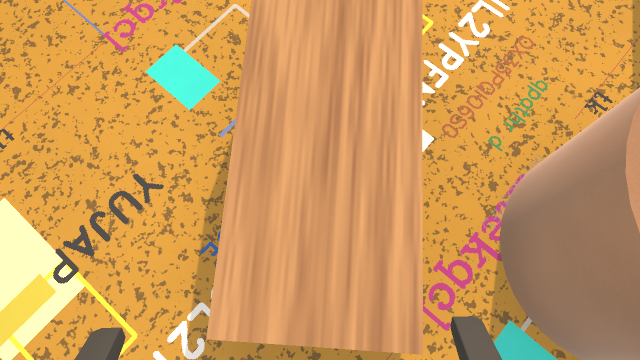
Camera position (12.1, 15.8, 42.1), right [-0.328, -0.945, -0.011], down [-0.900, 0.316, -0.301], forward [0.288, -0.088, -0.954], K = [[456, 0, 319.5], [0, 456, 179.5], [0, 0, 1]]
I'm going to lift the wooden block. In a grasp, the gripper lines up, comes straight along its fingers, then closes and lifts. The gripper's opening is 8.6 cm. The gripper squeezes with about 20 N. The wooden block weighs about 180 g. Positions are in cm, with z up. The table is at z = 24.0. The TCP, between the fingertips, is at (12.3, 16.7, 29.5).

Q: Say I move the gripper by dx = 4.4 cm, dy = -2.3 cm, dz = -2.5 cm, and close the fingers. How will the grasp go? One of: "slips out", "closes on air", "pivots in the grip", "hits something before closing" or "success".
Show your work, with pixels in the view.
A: Open fingertips: (194, 182) and (442, 174)
Their height above the table: 3.1 cm
Way in: clear.
The fingers overlap it by 1.4 cm from their tips.
Width at the pads: 6.5 cm
Once gripped, the pads press on it about 5° from head-on.
Weight: about 180 g
Center of mass: (326, 166)
The pads can hold that.
Answer: success
